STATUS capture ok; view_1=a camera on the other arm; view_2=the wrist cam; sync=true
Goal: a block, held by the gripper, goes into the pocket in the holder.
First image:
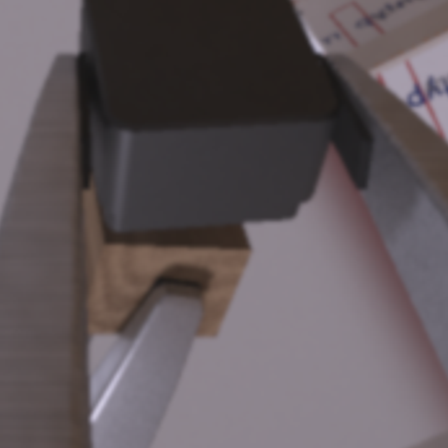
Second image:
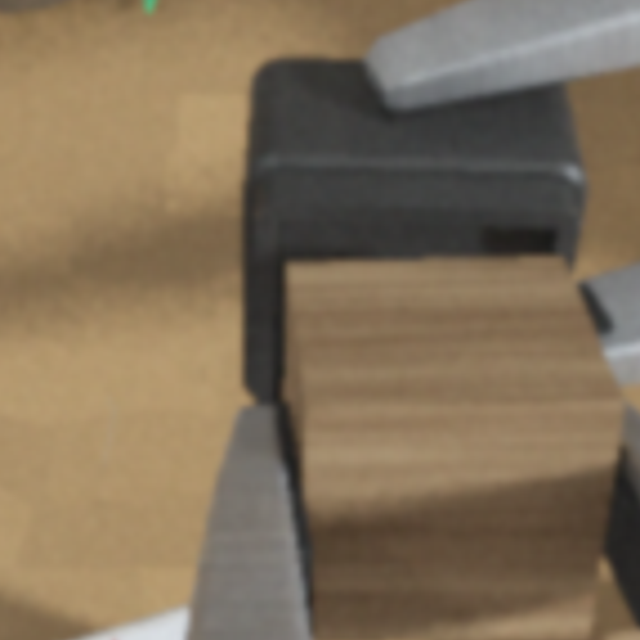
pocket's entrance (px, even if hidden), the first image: (184, 149)
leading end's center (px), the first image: (164, 189)
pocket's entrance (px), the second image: (406, 329)
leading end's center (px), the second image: (417, 375)
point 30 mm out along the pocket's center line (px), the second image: (419, 565)
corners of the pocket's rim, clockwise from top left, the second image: (276, 220), (558, 228), (524, 429), (271, 419)
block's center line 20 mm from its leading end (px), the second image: (450, 512)
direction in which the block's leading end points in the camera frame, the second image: [-0.01, -0.52, 0.85]
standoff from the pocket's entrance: 0.9 cm
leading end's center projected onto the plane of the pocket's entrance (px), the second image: (413, 309)
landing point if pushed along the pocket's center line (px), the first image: (169, 153)

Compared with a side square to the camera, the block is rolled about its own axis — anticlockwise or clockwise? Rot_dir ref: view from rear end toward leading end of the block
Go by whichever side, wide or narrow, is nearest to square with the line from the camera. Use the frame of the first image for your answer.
clockwise

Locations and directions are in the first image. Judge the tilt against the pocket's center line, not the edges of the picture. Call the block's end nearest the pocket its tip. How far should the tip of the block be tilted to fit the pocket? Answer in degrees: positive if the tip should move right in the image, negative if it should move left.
-7.0°

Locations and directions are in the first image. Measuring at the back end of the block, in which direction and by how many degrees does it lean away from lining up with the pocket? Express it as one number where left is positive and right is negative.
+7.0°

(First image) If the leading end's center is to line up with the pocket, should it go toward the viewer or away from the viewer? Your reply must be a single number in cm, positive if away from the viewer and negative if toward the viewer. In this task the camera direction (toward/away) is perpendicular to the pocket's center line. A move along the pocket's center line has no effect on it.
0.1

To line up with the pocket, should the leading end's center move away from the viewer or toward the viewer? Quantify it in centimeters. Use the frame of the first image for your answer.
away, 0.1 cm

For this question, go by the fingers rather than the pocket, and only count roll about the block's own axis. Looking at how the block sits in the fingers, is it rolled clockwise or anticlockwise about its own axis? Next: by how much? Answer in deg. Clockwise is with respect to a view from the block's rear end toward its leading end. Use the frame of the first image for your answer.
0.0°

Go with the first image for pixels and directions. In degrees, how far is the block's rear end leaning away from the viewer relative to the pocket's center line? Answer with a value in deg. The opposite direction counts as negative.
-7.4

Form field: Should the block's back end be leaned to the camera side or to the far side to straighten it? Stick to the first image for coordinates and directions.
The back end should be leaned 7.4° to the far side.

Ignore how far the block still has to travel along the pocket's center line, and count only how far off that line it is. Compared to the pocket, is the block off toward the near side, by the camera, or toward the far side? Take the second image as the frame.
Toward the near side, 3 mm.

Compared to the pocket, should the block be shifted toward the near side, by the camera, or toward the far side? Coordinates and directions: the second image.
Toward the far side, 3 mm.
